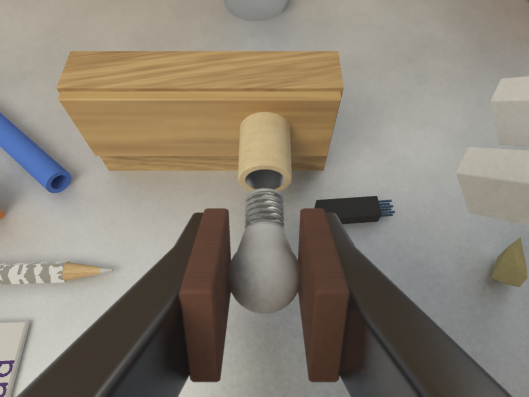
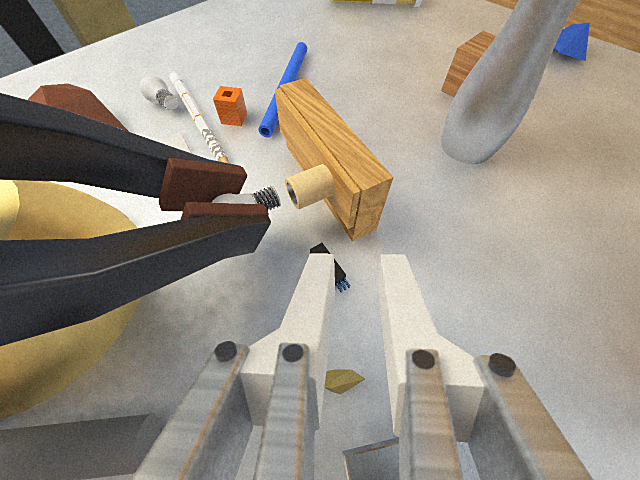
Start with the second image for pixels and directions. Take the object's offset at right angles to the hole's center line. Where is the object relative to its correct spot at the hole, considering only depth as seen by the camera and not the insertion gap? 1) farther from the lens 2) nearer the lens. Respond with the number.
2
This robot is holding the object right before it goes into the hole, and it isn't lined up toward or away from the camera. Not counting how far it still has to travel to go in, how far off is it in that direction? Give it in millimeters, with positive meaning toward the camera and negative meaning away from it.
+2.7 mm
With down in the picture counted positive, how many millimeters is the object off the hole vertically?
-2.3 mm
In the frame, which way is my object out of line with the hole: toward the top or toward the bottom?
top
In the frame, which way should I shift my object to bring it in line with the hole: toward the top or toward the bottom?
bottom
